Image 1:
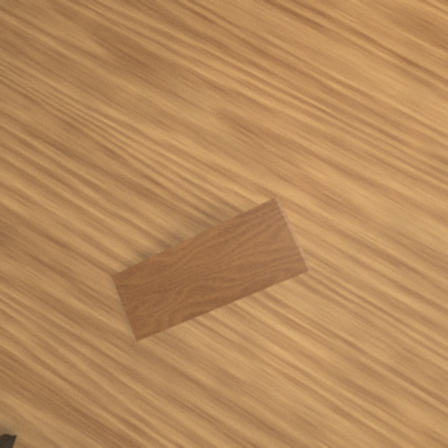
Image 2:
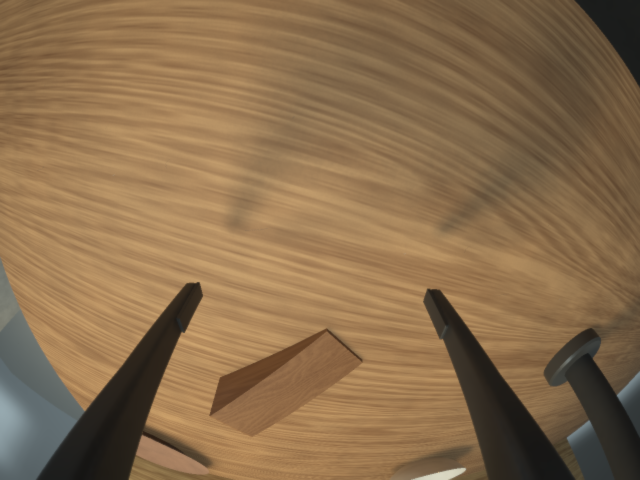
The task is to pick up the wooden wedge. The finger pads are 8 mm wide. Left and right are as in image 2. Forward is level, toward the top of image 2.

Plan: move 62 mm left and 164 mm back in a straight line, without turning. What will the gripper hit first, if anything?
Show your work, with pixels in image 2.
Path of the gripper's tip: (313, 294) to (245, 433)
Height above the table: 36 mm to 36 mm
Nothing is in the way.
Answer: Nothing
